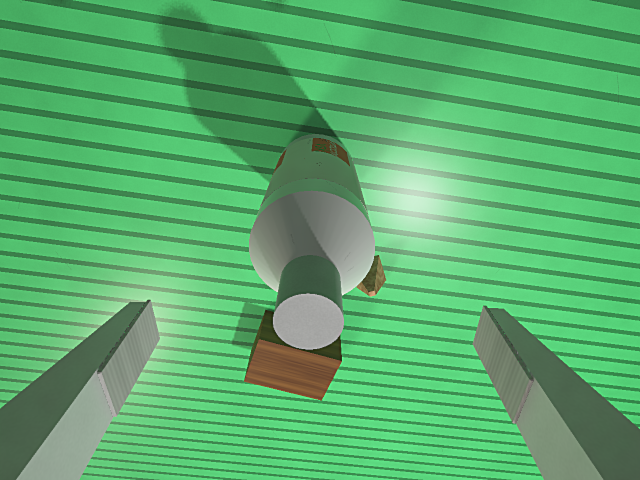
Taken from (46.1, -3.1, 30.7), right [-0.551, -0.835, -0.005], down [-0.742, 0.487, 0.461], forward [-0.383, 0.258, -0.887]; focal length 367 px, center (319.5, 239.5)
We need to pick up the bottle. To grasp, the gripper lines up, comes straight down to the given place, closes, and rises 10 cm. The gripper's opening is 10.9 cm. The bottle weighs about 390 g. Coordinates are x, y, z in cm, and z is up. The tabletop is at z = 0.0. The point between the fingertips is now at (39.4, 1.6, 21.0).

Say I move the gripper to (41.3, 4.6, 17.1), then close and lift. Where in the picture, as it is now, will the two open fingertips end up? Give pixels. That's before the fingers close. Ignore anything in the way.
(109, 262) and (360, 267)

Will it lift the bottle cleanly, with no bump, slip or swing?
No.
